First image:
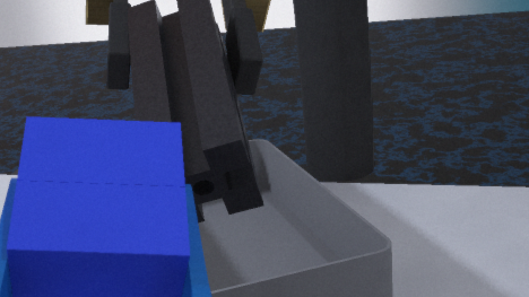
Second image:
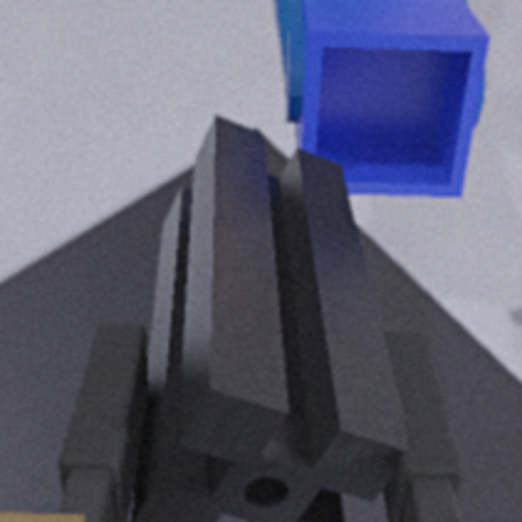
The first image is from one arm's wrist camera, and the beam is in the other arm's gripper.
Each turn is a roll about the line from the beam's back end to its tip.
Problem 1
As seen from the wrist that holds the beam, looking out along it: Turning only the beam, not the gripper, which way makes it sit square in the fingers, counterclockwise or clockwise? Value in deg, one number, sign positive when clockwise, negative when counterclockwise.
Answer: -23
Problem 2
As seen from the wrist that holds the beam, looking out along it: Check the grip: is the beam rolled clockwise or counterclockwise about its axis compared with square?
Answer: Clockwise
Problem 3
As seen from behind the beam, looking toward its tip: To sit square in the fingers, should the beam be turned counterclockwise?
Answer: Yes
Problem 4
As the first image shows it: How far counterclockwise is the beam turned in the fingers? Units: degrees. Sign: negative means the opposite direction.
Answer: +23
